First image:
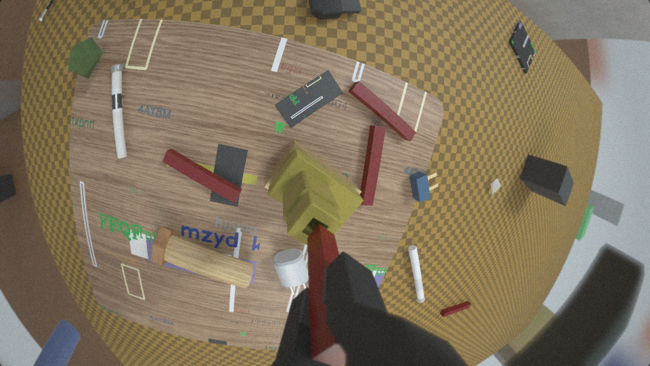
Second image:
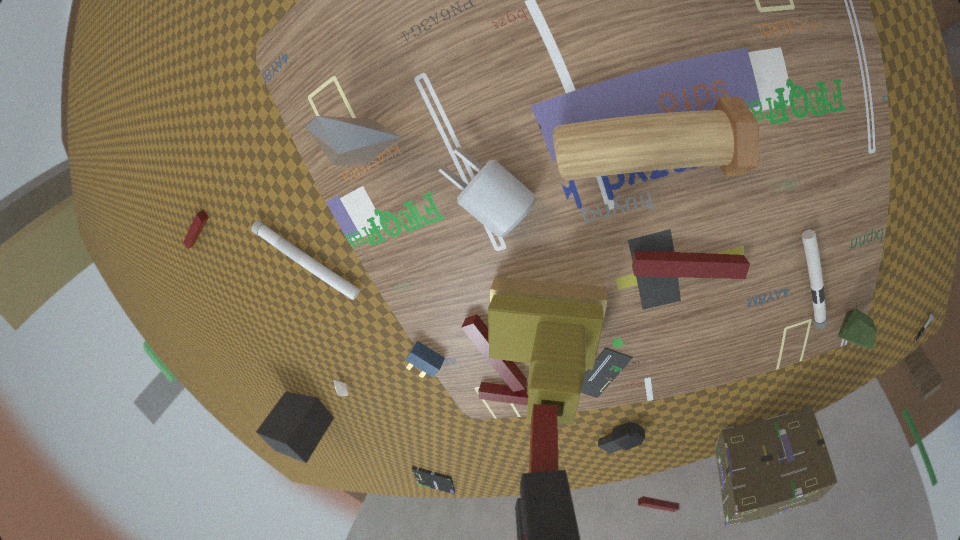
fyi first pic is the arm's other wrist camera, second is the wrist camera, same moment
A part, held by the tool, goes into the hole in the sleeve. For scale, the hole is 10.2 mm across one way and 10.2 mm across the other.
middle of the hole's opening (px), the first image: (315, 229)
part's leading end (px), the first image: (320, 236)
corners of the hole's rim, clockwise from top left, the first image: (313, 217), (329, 226), (317, 240), (301, 231)
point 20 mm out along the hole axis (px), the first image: (321, 253)
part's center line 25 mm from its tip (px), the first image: (324, 265)
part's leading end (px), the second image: (543, 411)
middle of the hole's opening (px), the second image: (552, 408)
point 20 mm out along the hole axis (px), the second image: (546, 445)
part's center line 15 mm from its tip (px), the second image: (543, 440)
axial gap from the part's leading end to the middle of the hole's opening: 3.1 mm
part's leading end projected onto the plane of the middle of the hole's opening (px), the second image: (544, 406)
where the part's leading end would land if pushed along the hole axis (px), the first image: (319, 232)
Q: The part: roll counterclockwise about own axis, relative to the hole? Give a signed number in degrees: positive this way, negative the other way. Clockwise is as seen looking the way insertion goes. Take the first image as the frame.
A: -2
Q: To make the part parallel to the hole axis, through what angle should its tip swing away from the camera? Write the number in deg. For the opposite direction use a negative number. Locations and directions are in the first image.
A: -5
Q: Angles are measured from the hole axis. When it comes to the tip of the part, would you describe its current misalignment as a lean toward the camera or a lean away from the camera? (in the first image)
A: Away
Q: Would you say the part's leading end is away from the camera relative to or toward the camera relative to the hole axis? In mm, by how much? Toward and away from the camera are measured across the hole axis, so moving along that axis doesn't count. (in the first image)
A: 2.9 mm away
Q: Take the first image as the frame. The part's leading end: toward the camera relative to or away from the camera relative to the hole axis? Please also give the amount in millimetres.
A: 2.9 mm away
